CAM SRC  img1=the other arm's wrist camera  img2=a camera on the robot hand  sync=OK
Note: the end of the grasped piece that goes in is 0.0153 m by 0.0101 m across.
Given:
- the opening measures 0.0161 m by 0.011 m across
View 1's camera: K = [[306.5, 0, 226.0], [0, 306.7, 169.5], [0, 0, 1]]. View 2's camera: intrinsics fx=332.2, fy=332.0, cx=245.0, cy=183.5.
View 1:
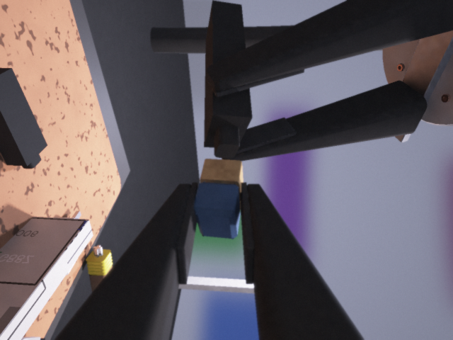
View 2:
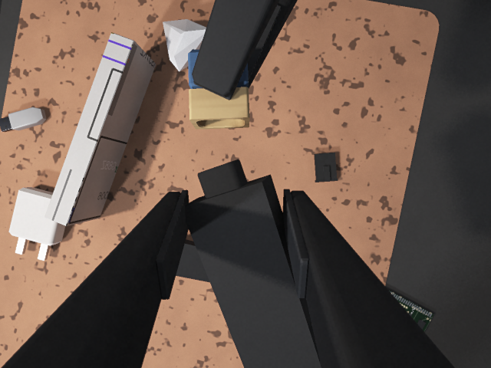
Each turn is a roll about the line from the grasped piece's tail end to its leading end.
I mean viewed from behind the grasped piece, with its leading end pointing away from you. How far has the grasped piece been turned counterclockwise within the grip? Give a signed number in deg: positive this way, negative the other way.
15
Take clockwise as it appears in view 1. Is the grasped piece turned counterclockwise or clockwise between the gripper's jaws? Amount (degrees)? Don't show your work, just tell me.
clockwise, 15°
